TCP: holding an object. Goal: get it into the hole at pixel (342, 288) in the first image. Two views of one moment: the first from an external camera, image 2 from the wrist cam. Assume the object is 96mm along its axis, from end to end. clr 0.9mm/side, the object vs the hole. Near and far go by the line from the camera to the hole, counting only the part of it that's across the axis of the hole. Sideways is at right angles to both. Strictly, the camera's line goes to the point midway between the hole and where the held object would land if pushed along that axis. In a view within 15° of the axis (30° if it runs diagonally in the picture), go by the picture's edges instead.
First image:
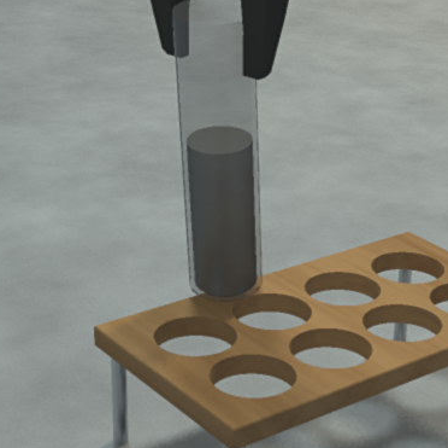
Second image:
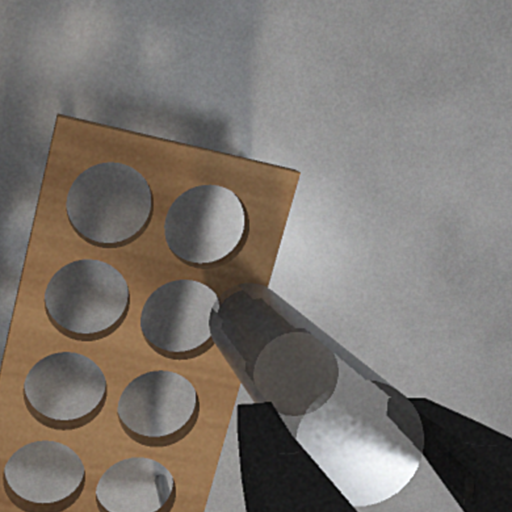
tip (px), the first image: [226, 284]
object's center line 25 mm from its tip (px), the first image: [223, 219]
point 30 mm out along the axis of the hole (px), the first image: [347, 208]
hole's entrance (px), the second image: [158, 409]
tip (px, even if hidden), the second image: [247, 321]
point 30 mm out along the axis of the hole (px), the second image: [172, 456]
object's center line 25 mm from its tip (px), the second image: [267, 342]
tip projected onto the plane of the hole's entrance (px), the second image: [245, 317]
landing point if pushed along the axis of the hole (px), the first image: [226, 293]
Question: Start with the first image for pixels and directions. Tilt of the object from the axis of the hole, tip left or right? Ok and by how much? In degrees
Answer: 3 deg right
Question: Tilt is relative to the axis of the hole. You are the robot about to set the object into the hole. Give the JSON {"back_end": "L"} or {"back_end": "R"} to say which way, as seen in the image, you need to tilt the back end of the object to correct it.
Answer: {"back_end": "R"}
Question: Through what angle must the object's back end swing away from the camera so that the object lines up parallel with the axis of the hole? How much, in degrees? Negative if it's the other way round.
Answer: 5
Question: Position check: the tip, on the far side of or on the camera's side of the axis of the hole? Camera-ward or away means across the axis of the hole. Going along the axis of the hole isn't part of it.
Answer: camera's side
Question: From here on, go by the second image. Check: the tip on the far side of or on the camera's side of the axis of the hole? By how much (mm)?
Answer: 16 mm to the camera's side
